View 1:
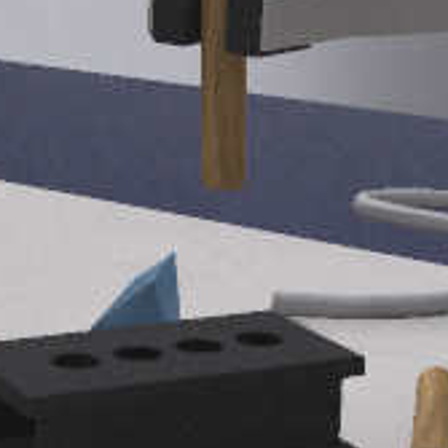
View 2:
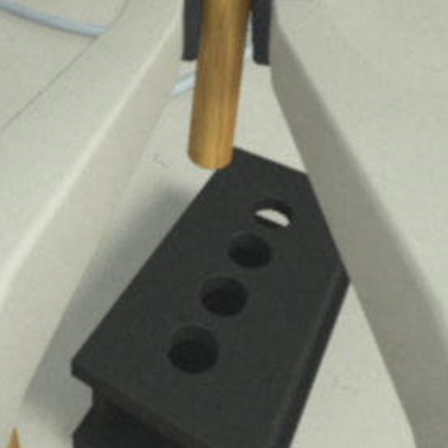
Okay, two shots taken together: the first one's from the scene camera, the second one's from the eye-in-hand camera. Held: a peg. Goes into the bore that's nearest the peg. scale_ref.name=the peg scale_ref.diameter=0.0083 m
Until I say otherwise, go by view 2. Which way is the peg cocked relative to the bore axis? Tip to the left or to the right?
Left
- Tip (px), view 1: (223, 187)
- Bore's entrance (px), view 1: (199, 345)
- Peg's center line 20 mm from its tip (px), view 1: (223, 82)
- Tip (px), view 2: (208, 158)
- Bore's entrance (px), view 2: (223, 294)
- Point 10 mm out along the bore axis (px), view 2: (226, 254)
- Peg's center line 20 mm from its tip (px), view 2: (219, 64)
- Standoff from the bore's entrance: 32.3 mm
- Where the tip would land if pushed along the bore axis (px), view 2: (200, 292)
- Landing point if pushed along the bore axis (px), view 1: (218, 350)
